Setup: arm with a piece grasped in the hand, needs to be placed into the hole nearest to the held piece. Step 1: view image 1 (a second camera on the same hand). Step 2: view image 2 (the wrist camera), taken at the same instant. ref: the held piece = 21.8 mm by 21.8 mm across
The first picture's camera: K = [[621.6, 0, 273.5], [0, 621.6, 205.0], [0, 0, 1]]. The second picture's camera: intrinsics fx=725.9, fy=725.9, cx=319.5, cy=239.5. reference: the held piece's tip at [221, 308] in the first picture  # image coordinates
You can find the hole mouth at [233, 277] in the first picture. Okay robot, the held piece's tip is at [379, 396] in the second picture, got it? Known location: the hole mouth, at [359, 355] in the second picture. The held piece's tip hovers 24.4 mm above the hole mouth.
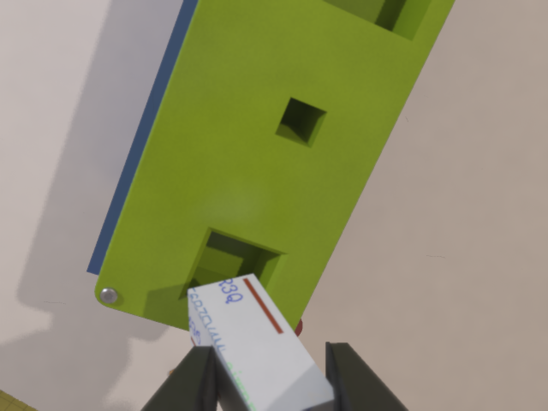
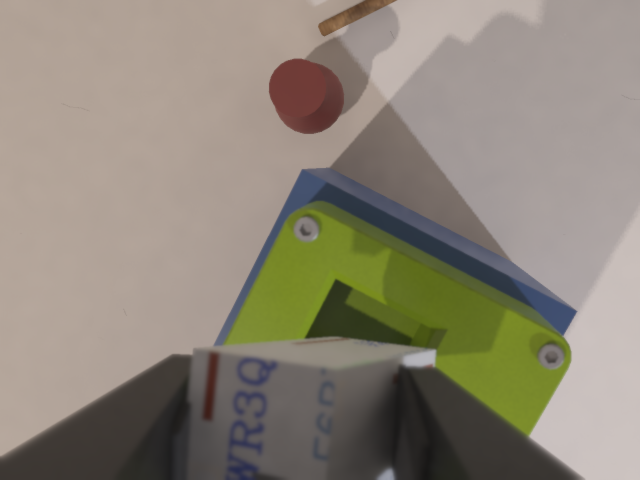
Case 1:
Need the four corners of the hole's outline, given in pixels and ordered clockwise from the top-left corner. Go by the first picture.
[211, 233], [282, 257], [253, 319], [184, 297]

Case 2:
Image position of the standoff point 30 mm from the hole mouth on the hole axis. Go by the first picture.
[237, 321]

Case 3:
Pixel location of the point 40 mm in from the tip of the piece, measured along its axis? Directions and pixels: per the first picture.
[272, 396]

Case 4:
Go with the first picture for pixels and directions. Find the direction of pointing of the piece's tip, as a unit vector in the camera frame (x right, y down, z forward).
[-0.41, -0.47, 0.78]

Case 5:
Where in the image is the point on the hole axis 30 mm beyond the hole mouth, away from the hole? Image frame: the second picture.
[354, 394]

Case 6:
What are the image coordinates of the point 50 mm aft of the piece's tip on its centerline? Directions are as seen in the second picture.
[271, 433]

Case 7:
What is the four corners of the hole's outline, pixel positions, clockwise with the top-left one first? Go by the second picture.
[335, 279], [436, 332], [383, 429], [284, 377]

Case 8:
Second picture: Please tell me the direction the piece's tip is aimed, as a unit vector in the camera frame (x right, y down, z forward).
[0.38, 0.09, 0.92]

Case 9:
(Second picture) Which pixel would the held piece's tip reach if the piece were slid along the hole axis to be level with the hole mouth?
[379, 363]

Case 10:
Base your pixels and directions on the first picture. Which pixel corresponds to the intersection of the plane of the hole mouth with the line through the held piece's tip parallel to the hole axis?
[219, 274]

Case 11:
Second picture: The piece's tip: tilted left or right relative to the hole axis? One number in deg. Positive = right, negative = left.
18.1

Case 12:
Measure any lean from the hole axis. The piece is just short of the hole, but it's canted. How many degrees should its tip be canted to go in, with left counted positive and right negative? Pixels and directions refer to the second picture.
+18.1°

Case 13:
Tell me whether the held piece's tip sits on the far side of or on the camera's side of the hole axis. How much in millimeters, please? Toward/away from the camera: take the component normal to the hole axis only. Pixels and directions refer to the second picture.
far side, 1.7 mm

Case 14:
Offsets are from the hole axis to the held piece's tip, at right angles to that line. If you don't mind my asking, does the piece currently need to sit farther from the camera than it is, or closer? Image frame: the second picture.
closer

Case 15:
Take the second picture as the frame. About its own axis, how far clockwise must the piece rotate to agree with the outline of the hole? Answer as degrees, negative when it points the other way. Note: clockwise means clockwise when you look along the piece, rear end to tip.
23.7

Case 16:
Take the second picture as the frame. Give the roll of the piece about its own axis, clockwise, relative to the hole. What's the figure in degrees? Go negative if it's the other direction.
-23.7

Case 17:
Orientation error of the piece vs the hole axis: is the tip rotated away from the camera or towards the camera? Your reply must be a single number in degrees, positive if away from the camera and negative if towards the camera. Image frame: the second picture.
10.2

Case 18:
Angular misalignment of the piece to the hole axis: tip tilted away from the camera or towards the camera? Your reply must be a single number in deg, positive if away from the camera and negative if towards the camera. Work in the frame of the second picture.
10.2

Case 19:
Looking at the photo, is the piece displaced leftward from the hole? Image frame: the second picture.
No

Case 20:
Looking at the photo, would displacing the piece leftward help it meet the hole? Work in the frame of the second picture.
Yes

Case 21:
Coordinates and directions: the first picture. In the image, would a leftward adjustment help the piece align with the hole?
No

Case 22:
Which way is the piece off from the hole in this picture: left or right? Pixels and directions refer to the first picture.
left
